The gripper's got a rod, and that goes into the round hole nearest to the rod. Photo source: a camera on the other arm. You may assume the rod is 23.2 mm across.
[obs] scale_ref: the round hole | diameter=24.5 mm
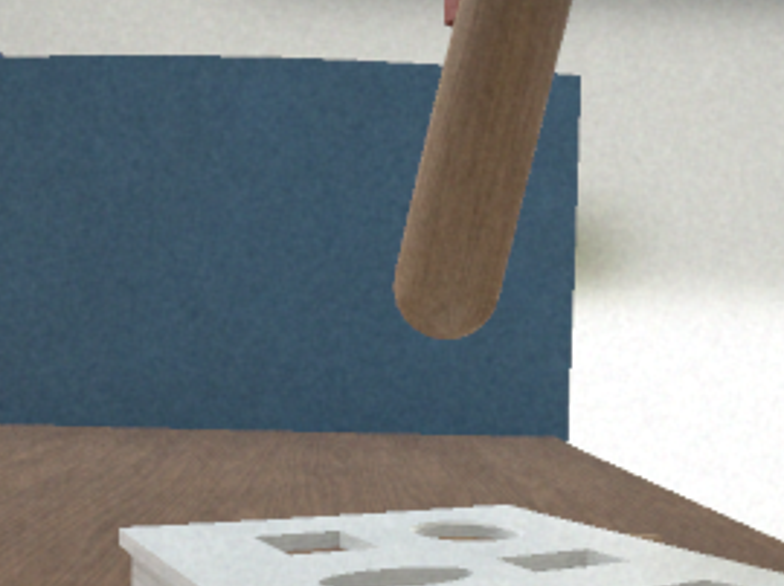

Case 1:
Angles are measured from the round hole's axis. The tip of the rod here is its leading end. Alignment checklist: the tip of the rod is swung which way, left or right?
left
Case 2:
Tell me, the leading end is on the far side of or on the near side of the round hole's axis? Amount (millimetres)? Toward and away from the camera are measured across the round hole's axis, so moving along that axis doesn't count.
Unclear from this view: somewhere between 13 mm to the near side and 3 mm to the far side. A closer look or another angle would help.
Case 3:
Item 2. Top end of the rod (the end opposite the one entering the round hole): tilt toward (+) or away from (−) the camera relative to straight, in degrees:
12°
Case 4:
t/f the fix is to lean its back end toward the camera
false
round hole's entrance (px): [467, 530]
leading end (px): [435, 336]
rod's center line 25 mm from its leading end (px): [461, 225]
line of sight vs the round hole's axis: 80°
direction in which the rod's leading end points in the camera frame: [-0.24, 0.94, 0.25]
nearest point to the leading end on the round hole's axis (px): [473, 337]
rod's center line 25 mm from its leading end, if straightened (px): [439, 223]
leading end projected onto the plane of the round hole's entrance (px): [429, 534]
